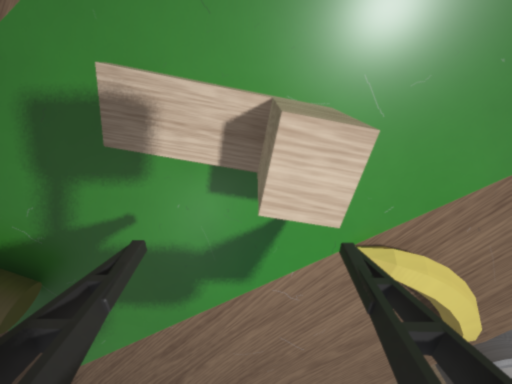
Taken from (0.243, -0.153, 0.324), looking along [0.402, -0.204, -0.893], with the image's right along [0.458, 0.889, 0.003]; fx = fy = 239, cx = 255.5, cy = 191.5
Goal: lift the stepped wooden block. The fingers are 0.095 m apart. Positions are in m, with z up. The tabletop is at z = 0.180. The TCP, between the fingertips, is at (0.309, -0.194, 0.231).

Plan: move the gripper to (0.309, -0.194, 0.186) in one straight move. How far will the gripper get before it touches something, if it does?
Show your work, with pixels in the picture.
Path of the gripper's tip: (243, 246) to (246, 201)
Height above the table: 0.051 m to 0.006 m
Nothing is in the way.
Answer: All the way

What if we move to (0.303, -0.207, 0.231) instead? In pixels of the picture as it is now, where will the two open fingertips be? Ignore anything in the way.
(117, 246) and (309, 248)

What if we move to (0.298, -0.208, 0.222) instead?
(118, 229) and (301, 231)

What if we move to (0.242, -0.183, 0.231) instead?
(52, 106) and (309, 111)

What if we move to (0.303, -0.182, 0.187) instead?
(184, 186) and (332, 188)

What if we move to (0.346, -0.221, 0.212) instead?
(161, 282) and (307, 283)

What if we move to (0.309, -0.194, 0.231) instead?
(146, 245) and (338, 247)

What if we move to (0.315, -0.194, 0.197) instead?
(175, 216) and (325, 218)

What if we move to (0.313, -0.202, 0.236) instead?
(135, 264) and (329, 266)
